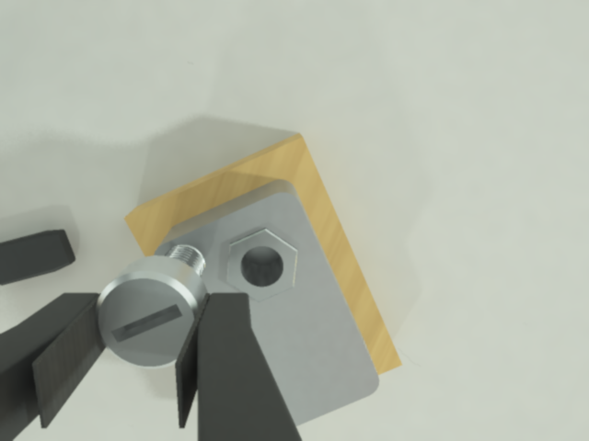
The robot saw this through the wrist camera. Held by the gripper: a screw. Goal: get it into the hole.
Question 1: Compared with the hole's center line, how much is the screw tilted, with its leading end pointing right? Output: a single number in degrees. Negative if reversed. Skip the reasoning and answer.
3

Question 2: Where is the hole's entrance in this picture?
(262, 266)

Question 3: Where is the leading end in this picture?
(184, 263)

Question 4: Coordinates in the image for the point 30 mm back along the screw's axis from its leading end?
(157, 306)

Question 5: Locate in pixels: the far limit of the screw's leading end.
(180, 281)

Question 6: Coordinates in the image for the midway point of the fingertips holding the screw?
(156, 318)

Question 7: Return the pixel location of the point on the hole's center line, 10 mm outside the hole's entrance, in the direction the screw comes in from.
(261, 279)

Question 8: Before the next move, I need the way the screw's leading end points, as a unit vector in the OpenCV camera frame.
[0.00, -0.25, 0.97]

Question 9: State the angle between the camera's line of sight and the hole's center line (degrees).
19 degrees

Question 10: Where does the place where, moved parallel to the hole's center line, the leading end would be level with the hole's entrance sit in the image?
(185, 262)

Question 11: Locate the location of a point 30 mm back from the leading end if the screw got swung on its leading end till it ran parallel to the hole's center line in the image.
(164, 306)
